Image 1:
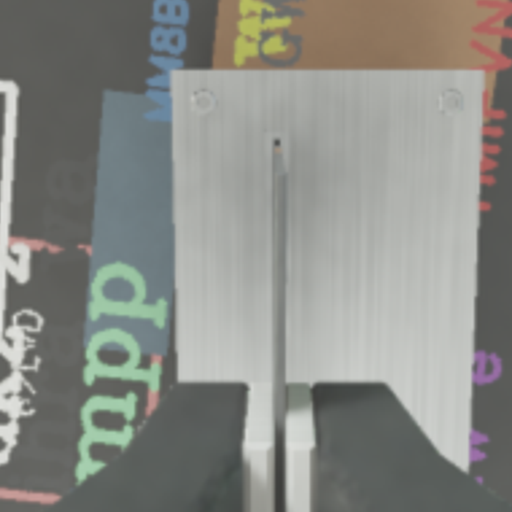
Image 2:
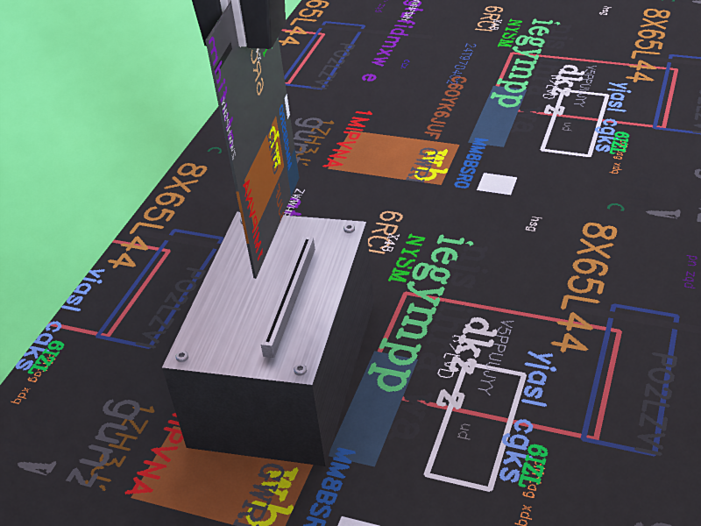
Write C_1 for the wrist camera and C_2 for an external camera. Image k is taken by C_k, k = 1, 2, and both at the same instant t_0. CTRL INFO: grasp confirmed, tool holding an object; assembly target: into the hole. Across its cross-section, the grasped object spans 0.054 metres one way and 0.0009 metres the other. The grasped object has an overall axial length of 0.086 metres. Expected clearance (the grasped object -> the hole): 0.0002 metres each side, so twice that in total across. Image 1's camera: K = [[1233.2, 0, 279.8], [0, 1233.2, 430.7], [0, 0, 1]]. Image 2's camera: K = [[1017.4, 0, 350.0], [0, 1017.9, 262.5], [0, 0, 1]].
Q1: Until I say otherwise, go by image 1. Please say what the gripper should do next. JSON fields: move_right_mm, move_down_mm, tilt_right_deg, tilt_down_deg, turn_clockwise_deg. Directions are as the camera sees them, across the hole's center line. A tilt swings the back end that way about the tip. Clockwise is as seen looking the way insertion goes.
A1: {"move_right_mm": -0.1, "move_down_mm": -0.1, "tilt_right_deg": 0, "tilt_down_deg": 0, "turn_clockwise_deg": 0}
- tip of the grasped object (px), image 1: [277, 327]
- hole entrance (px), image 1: [277, 299]
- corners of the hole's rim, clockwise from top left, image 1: [273, 145], [280, 145], [280, 444], [273, 444]
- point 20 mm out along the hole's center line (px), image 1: [277, 318]
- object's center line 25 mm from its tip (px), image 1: [278, 359]
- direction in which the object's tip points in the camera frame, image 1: [-0.01, -0.25, 0.97]
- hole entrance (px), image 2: [288, 287]
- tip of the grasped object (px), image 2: [277, 225]
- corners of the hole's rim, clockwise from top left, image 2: [305, 240], [308, 241], [269, 339], [266, 339]
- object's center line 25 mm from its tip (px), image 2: [267, 166]
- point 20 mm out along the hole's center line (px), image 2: [281, 245]
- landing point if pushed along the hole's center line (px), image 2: [288, 287]
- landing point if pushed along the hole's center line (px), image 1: [277, 299]
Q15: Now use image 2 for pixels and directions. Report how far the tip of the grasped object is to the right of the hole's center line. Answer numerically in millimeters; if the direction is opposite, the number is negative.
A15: 0.0
